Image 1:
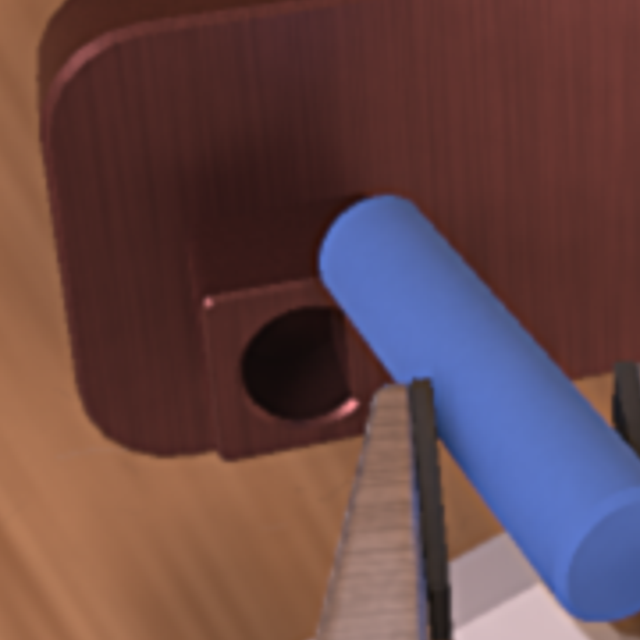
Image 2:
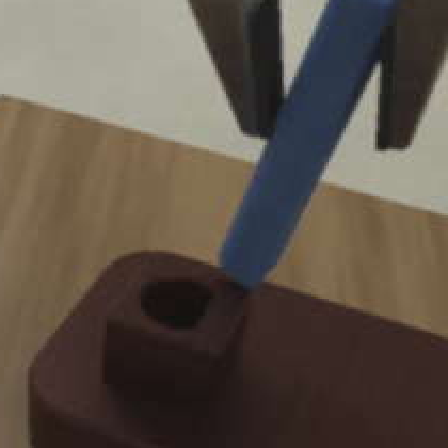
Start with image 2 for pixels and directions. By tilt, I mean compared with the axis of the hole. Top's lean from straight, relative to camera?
2° toward the camera.
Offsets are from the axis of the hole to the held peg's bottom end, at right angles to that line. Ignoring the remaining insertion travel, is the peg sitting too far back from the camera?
Yes.
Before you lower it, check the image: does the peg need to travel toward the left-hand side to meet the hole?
Yes
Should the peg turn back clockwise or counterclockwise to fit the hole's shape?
counterclockwise
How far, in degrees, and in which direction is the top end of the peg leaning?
11° to the right
